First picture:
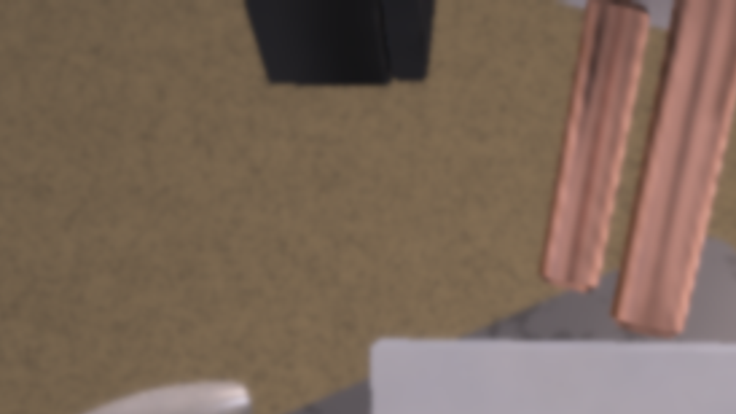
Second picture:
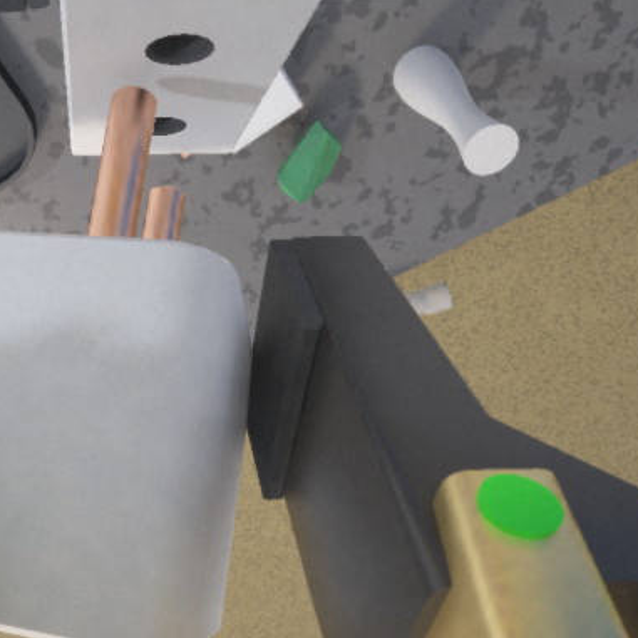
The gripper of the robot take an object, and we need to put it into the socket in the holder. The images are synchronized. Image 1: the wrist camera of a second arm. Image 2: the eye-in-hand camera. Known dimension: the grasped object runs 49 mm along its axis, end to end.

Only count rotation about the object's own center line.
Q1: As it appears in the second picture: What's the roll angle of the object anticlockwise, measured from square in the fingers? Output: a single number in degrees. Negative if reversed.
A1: 14.8

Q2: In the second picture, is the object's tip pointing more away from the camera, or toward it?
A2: away
